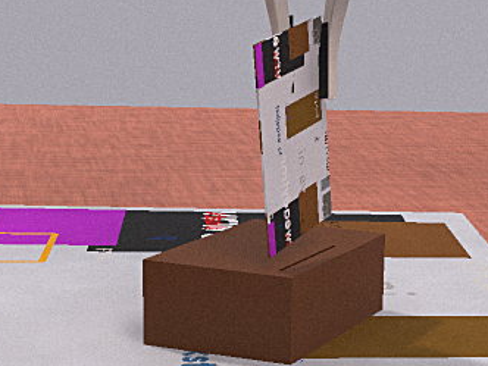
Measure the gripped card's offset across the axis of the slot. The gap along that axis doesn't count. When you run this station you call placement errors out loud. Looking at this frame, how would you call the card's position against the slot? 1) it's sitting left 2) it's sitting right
1
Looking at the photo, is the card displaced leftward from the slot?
Yes
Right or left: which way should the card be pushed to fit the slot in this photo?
It should be pushed to the right.
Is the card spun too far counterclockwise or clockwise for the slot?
Clockwise
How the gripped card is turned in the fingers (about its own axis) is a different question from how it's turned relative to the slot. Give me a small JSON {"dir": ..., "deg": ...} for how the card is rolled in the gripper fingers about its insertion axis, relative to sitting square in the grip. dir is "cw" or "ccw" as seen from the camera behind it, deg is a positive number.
{"dir": "ccw", "deg": 22}
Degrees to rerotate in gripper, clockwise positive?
+22°
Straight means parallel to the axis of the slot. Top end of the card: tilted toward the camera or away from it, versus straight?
Toward
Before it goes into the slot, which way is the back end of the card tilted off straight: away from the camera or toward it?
The back end is tilted 9° toward the camera.
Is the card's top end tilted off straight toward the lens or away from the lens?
Toward the lens, 9 degrees.
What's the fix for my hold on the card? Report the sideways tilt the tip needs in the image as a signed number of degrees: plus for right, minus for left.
-4°
